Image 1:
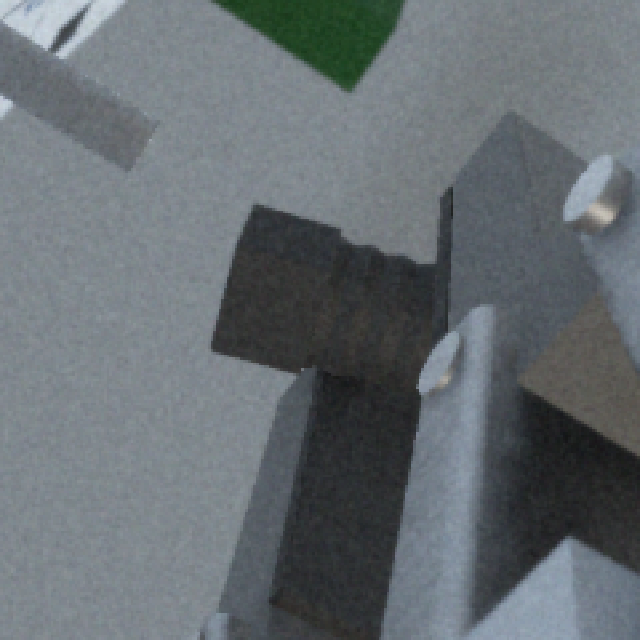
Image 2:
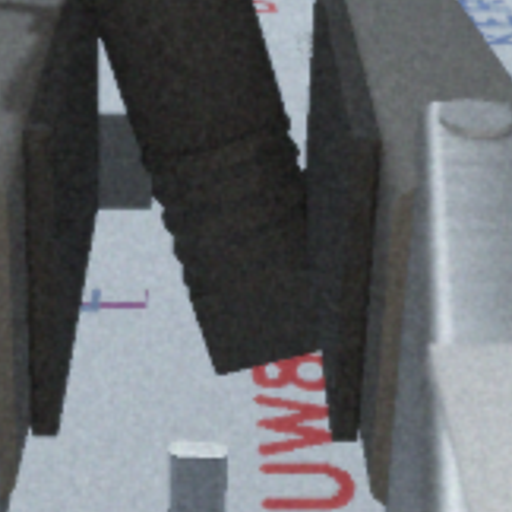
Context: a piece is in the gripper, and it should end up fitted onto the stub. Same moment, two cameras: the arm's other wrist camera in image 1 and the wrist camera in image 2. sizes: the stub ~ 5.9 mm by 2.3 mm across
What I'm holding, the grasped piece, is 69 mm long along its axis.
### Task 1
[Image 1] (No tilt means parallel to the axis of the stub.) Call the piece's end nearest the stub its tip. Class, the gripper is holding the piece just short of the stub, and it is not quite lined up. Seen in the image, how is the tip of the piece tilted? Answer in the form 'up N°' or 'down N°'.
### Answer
down 16°

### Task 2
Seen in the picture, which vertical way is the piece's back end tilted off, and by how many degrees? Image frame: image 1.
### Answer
Up, 16°

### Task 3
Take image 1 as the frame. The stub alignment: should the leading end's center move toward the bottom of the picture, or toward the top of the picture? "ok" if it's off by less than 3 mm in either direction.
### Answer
up

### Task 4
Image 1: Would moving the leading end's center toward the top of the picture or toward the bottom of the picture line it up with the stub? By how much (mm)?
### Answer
up, 6.0 mm

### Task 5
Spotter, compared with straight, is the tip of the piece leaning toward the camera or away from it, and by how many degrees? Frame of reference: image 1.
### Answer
Away from the camera, 9°

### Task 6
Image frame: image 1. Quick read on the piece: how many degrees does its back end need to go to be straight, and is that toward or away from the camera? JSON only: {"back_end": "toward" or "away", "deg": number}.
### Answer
{"back_end": "away", "deg": 9}

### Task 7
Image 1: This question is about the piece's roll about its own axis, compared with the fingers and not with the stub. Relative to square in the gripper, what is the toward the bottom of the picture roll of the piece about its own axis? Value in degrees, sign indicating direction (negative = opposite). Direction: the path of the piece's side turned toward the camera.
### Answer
0

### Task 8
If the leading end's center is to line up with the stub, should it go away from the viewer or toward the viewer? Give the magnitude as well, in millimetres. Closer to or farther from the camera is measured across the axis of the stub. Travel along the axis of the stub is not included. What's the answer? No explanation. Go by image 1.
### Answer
toward, 4.5 mm

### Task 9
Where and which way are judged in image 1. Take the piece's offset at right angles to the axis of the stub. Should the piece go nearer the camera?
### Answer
Yes
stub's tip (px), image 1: (145, 148)
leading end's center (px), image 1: (231, 276)
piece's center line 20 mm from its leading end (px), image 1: (428, 332)
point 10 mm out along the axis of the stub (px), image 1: (241, 207)
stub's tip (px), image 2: (198, 449)
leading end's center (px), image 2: (278, 335)
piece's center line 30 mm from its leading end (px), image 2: (189, 57)
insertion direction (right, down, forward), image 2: [-0.03, 0.92, 0.40]
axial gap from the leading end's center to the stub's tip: 13.0 mm
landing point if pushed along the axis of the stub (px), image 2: (272, 444)
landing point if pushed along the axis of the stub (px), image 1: (110, 203)
